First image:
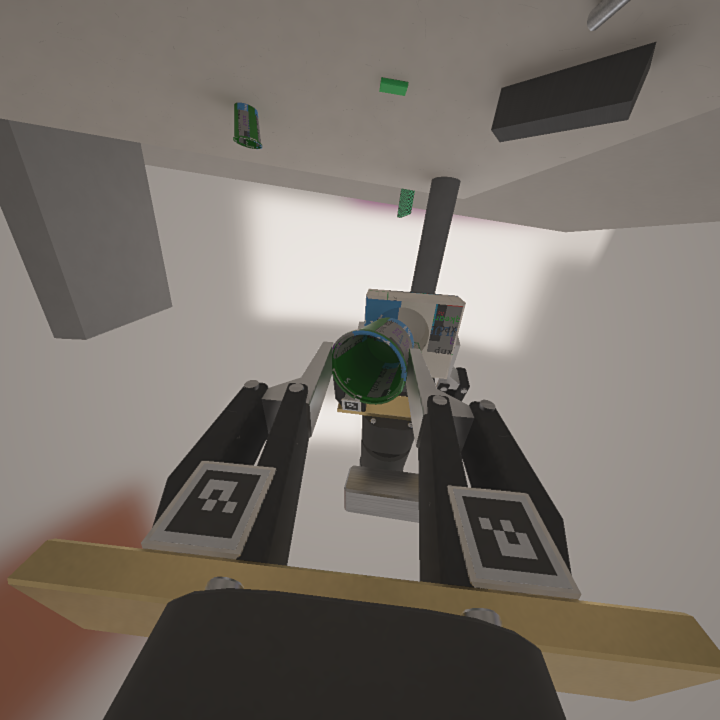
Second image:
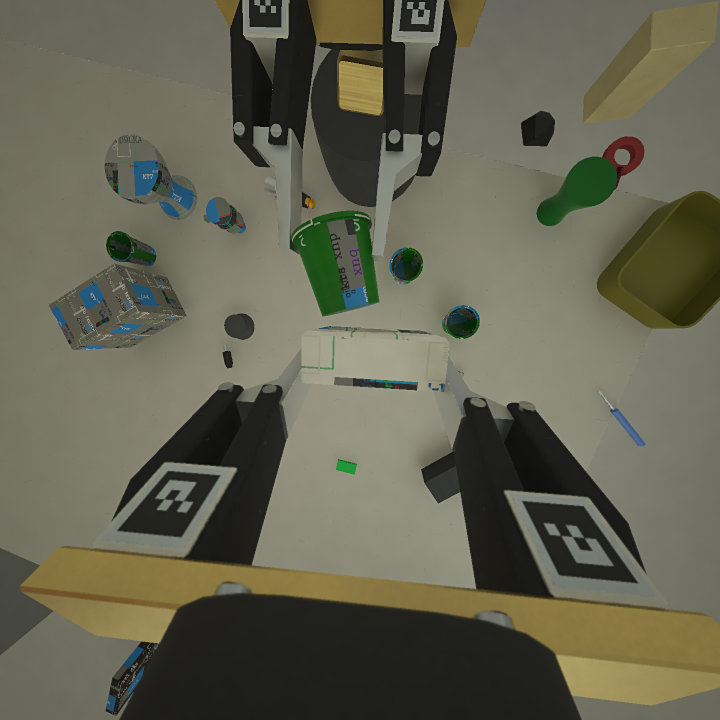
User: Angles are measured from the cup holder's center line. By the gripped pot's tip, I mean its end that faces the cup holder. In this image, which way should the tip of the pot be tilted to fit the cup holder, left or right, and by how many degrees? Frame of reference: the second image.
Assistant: Left, 17 degrees
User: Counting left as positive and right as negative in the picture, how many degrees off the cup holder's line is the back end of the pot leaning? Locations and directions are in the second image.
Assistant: 17°
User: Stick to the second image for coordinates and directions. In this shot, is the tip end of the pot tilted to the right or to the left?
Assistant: It's tilted to the right.
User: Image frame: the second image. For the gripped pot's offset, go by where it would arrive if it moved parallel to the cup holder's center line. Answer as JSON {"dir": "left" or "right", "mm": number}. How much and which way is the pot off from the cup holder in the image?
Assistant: {"dir": "left", "mm": 7}
